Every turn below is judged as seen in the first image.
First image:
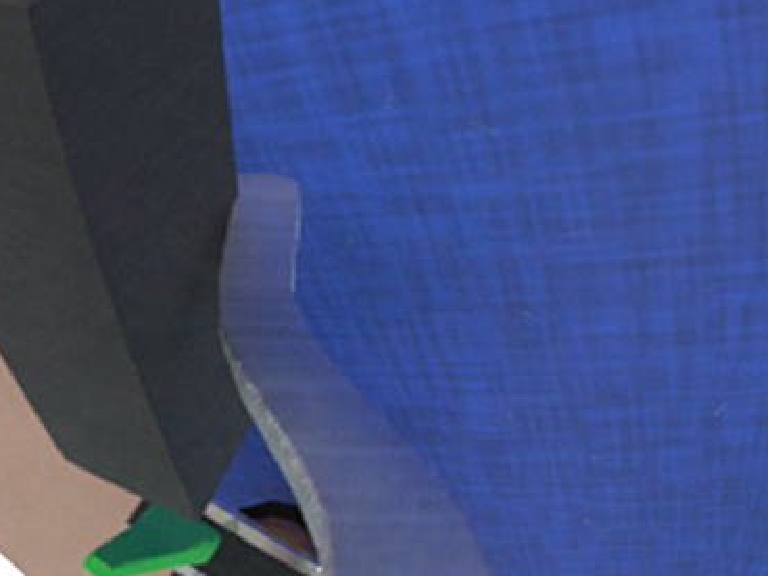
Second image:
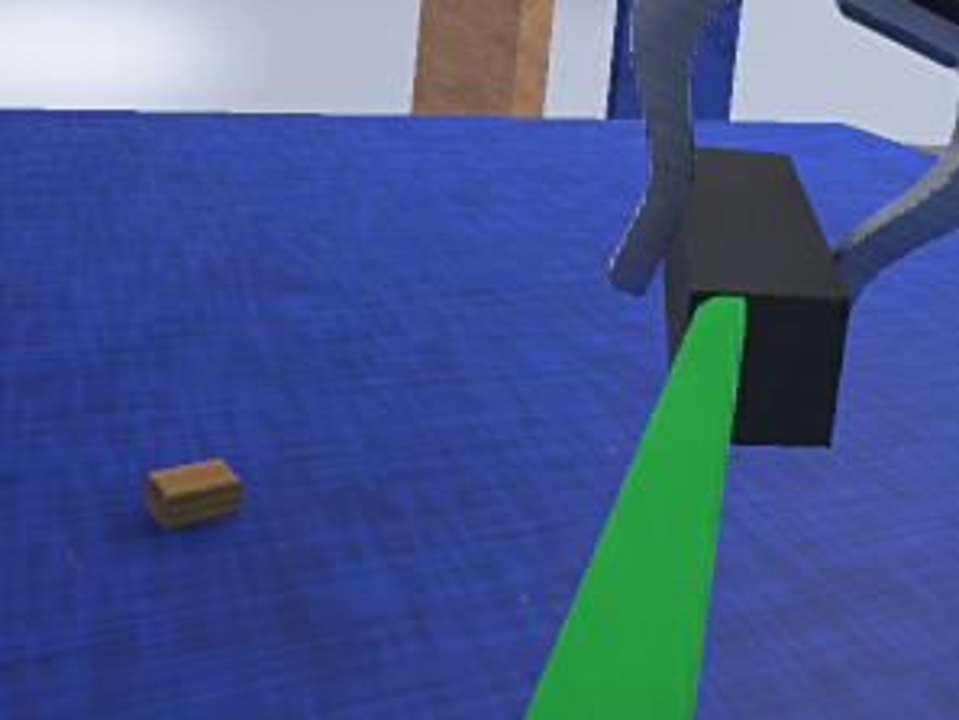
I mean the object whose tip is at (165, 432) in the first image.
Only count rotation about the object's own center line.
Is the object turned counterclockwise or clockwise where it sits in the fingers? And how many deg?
19.6 degrees clockwise
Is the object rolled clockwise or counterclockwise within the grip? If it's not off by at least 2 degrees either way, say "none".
Clockwise
